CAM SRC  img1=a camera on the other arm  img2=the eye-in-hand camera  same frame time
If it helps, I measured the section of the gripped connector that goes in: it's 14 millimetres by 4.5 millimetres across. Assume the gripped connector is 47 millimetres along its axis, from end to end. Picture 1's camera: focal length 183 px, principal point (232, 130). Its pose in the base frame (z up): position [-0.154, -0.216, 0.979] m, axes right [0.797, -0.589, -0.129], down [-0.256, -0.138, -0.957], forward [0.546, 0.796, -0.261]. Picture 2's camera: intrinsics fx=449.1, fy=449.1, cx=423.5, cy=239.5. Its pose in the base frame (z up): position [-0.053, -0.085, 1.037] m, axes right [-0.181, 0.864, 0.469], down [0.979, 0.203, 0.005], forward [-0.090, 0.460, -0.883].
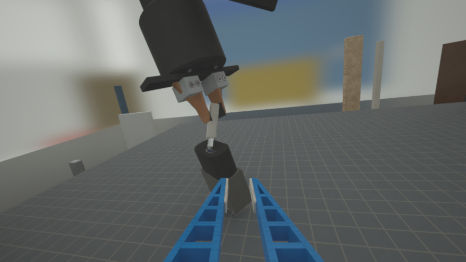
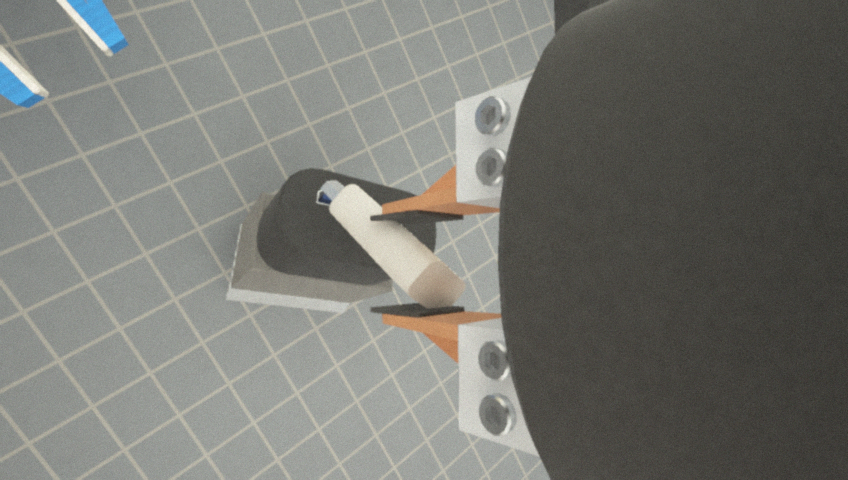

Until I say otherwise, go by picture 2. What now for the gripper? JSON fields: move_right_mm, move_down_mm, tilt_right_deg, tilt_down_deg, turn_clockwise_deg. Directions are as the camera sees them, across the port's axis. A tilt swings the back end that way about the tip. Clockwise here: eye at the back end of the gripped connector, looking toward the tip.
{"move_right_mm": 1.8, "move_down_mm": -0.4, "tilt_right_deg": -13, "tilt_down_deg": -40, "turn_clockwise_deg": -22}
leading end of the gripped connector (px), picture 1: (209, 147)
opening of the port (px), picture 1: (210, 150)
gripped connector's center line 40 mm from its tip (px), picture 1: (213, 111)
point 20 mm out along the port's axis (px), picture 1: (203, 134)
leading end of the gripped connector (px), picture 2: (341, 195)
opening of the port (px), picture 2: (342, 199)
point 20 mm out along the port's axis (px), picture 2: (369, 176)
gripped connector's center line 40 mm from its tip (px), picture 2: (420, 271)
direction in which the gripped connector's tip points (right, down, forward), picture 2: [-0.56, -0.49, 0.67]
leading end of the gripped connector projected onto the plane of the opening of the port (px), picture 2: (336, 200)
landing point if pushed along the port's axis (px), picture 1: (211, 150)
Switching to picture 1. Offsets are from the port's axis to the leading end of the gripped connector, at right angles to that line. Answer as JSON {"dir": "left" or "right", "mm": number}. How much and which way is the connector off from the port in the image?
{"dir": "right", "mm": 1.2}
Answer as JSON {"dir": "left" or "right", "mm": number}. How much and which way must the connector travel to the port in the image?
{"dir": "left", "mm": 1.2}
